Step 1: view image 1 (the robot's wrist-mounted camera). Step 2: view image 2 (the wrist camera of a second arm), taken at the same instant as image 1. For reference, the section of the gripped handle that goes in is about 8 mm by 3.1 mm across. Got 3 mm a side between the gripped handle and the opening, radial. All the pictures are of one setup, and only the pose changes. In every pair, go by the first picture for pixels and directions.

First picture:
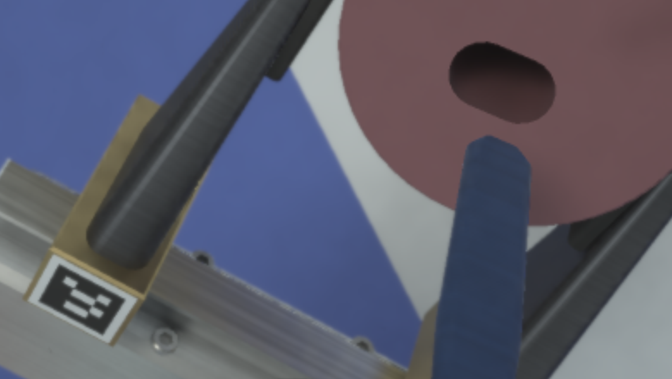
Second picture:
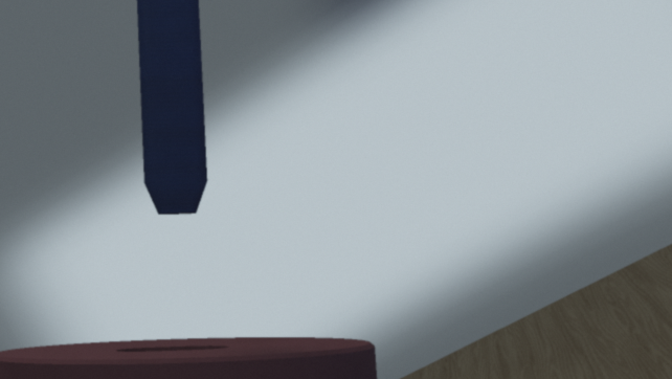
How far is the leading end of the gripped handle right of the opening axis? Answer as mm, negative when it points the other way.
1

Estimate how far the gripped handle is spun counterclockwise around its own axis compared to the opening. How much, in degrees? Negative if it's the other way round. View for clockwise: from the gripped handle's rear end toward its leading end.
0

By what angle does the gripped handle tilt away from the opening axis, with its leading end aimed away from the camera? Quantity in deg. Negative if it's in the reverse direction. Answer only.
0
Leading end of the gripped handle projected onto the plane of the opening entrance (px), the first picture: (505, 96)

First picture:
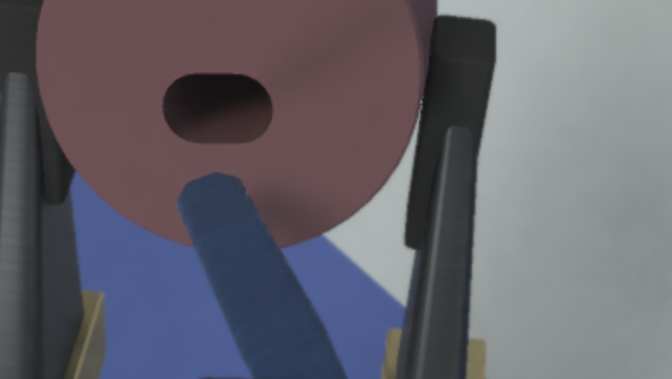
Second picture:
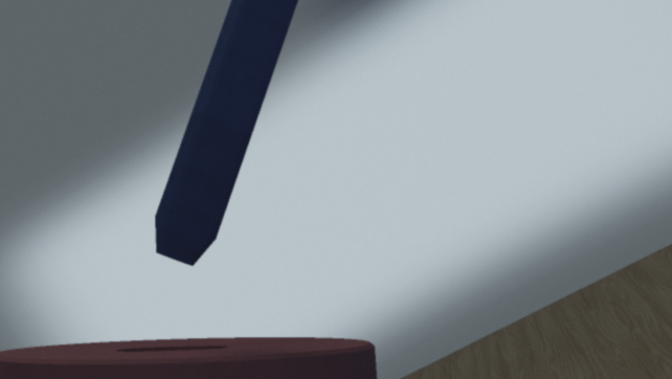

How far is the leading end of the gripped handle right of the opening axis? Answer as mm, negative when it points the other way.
0

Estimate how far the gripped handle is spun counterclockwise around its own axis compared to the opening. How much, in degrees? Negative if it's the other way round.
14

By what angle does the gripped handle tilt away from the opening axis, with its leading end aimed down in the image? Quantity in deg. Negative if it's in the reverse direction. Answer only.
0
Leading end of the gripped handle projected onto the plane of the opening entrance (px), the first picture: (221, 154)

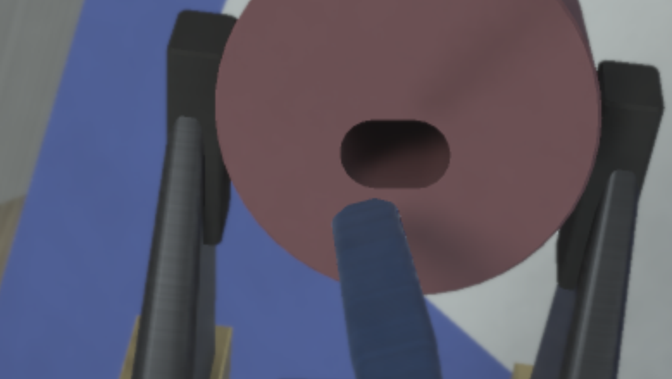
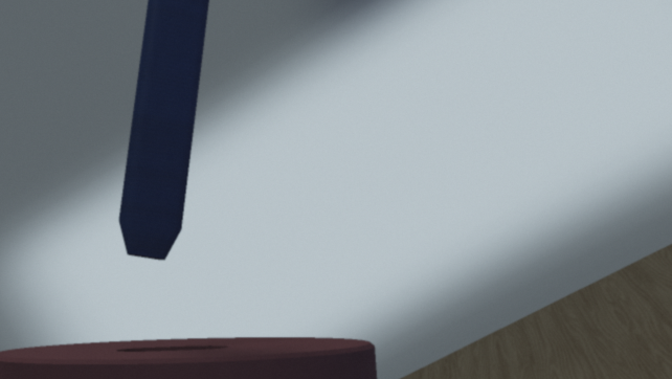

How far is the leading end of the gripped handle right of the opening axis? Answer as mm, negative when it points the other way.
-2

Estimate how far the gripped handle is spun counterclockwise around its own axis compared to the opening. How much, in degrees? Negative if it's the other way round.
13

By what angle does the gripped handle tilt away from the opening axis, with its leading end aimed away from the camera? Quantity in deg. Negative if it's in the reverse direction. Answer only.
5
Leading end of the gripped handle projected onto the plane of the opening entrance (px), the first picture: (371, 177)

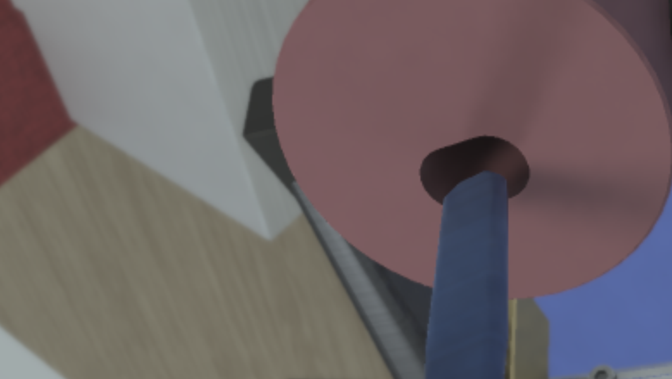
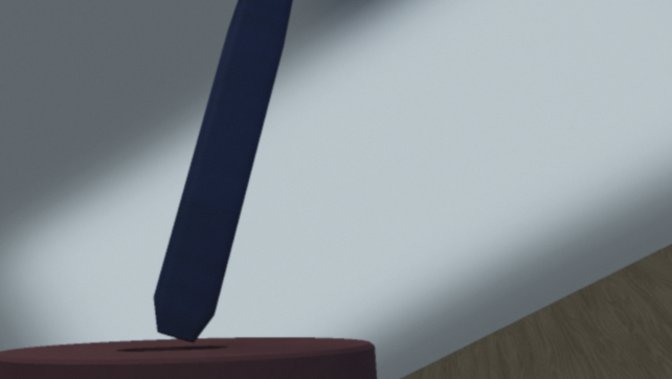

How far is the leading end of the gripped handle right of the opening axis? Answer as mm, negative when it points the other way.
1

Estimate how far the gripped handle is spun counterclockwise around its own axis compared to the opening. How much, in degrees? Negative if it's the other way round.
1

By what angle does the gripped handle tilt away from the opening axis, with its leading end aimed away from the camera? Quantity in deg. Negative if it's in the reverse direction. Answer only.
19
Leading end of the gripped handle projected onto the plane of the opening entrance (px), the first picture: (478, 176)

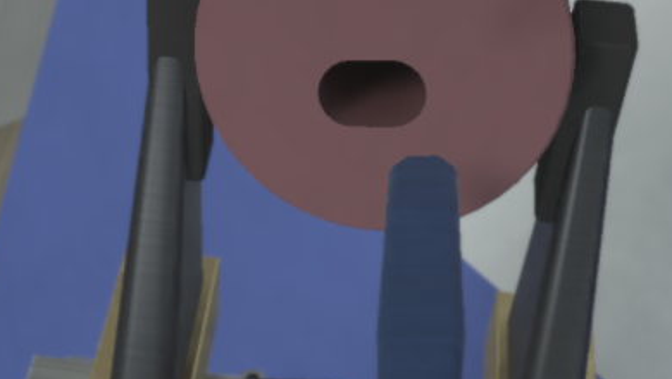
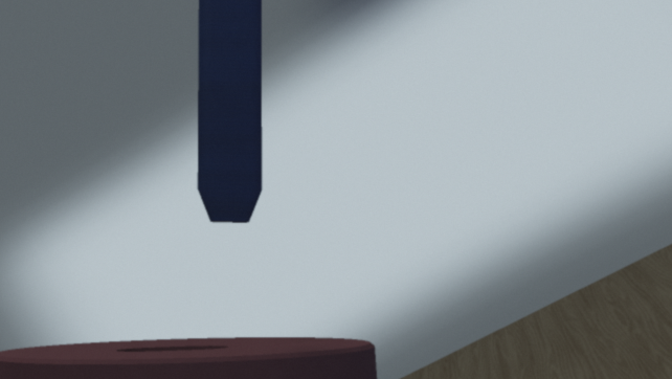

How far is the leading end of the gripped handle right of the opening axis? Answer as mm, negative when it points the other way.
8

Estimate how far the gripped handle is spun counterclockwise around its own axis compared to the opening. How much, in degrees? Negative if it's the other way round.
0

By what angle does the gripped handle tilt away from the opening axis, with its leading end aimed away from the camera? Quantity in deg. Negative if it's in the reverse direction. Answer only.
1
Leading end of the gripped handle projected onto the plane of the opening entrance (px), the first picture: (429, 118)

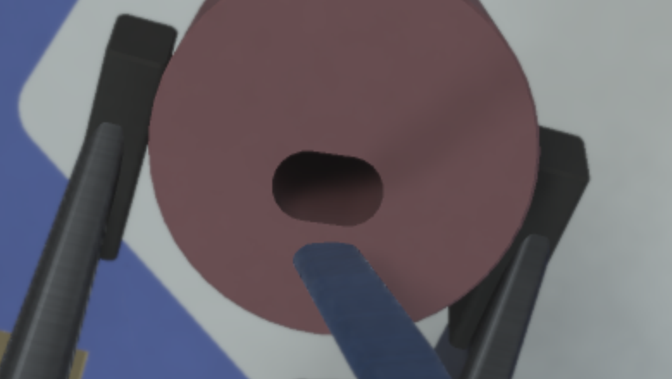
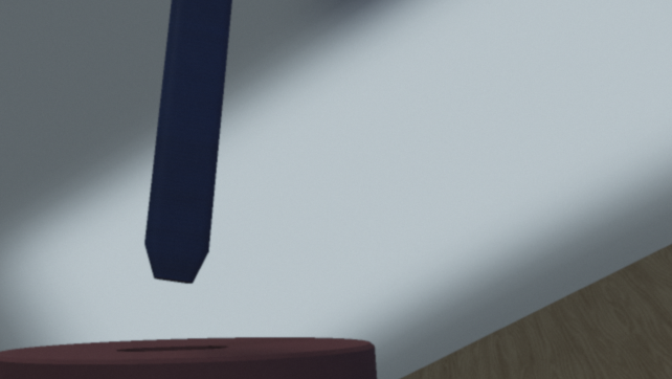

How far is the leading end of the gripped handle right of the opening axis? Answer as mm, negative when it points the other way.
-1

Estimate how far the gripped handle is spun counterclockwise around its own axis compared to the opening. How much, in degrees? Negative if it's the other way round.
10

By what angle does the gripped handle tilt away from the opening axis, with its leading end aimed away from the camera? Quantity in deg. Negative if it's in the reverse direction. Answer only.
5
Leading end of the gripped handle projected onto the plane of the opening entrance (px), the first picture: (321, 228)
